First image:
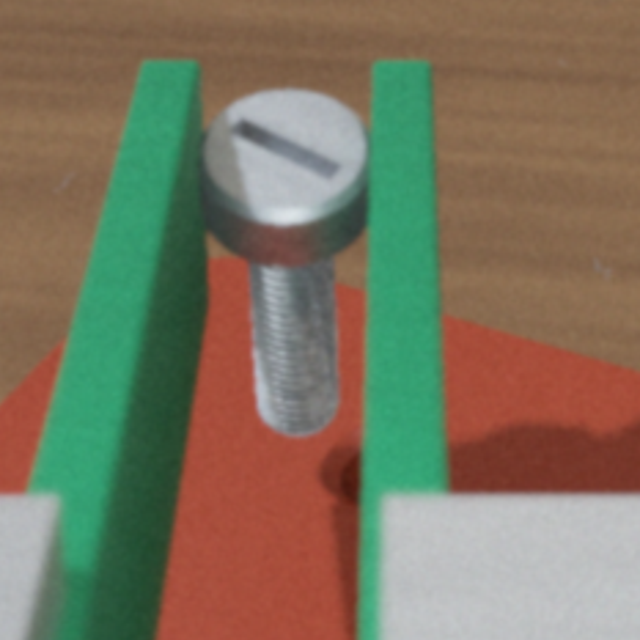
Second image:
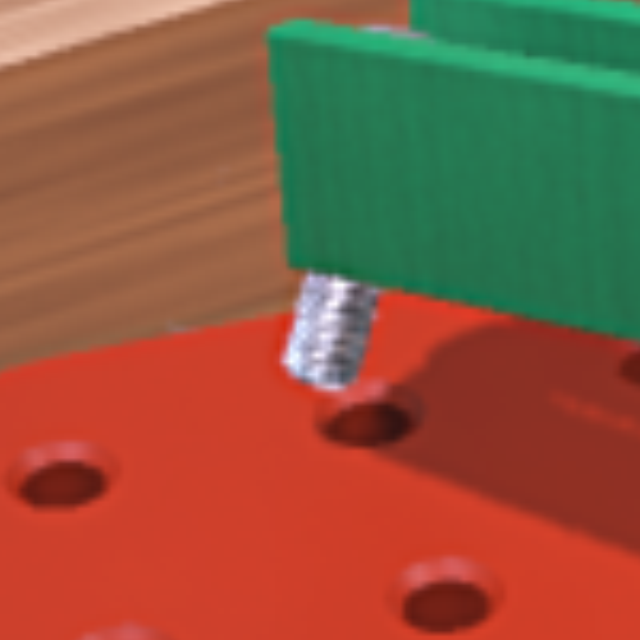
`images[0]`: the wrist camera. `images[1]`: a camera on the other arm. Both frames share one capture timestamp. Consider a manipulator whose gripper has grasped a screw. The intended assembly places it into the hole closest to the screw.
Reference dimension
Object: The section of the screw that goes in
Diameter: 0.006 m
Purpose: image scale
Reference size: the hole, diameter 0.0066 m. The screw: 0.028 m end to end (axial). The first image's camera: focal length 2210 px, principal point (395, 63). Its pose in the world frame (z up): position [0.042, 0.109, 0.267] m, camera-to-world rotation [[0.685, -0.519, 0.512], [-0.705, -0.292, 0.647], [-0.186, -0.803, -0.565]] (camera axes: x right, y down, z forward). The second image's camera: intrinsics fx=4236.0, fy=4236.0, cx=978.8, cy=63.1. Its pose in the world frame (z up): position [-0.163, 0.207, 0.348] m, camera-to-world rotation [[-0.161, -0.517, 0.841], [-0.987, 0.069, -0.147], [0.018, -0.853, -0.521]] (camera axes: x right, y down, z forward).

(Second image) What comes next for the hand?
Swing the screw's upper end 15° left, pivoting on its tip. Shift the screw 3.3 mm right and 3.2 mm away from the camera. Then guide it straight in.
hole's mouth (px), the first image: (380, 463)
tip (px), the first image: (299, 405)
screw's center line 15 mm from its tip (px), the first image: (292, 276)
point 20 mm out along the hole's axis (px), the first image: (325, 261)
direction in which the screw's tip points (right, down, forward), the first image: [0.00, 0.69, 0.72]
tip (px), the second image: (322, 368)
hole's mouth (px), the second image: (368, 413)
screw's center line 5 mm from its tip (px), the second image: (335, 315)
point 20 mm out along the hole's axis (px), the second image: (353, 200)
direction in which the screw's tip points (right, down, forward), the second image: [-0.28, 0.84, 0.47]
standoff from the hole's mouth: 7.0 mm
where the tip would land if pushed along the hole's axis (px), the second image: (327, 441)
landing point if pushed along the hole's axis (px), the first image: (318, 472)

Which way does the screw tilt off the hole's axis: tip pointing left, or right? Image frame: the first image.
left
